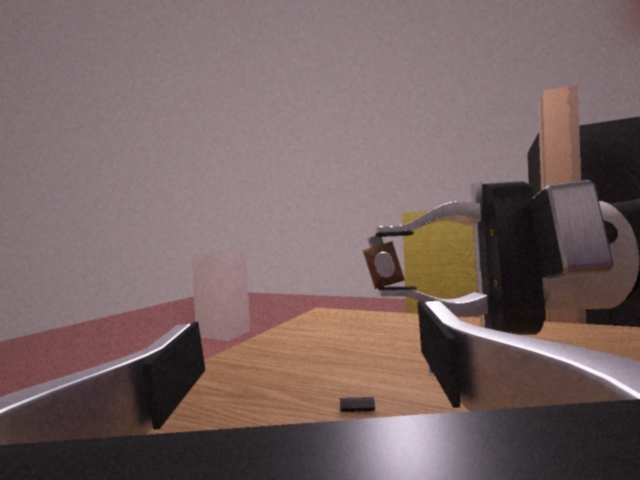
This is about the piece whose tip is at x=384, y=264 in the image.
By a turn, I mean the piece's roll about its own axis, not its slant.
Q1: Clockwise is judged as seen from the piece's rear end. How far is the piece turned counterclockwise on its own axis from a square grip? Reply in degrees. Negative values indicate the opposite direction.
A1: -15
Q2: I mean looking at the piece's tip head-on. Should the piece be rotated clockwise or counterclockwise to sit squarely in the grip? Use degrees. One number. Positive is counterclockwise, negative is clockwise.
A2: -15
